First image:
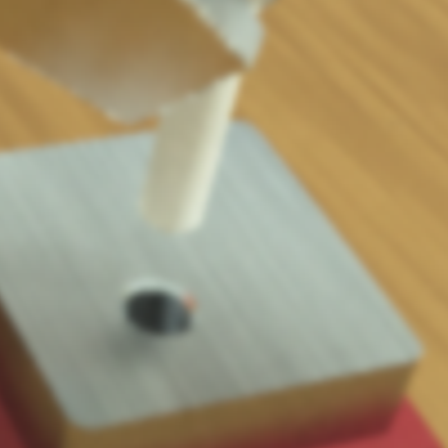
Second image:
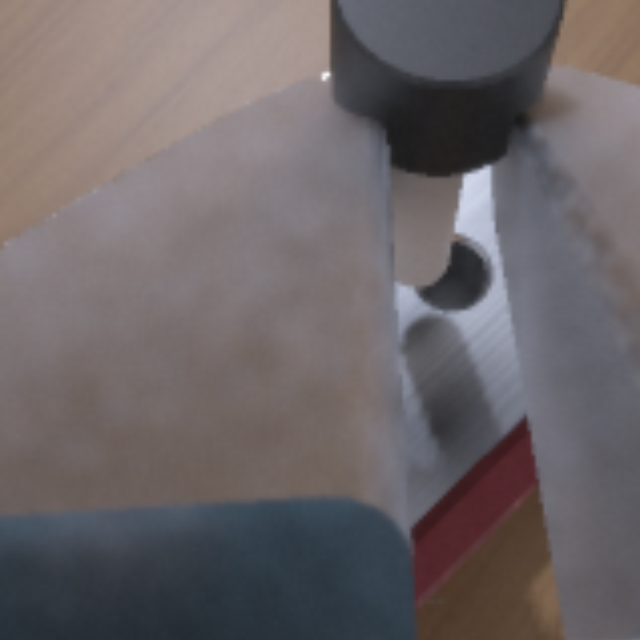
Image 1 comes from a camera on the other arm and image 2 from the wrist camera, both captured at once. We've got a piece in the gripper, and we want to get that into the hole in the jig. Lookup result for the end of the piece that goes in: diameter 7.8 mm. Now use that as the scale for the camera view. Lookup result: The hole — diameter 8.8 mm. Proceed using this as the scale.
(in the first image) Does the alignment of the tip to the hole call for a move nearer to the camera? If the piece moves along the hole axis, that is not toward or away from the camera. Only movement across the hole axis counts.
Yes

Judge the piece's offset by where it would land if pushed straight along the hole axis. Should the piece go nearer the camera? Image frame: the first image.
Yes

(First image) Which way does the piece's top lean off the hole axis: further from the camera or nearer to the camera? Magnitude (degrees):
Nearer, 3°

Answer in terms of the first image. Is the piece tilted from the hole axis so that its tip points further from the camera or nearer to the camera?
Further
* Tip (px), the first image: [168, 216]
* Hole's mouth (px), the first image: [158, 307]
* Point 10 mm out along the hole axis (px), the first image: [174, 248]
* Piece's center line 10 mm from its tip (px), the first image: [183, 156]
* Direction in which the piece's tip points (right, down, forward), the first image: [-0.13, 0.60, 0.79]
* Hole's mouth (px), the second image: [451, 272]
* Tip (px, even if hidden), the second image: [415, 259]
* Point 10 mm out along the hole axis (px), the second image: [453, 242]
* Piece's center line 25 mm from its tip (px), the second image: [426, 169]
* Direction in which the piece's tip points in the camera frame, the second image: [-0.07, 0.44, 0.89]
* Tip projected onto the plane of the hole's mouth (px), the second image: [415, 290]
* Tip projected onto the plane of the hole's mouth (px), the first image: [152, 280]

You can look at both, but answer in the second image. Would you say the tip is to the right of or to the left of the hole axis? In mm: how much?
Left, 4.5 mm

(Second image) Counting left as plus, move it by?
-4.5 mm
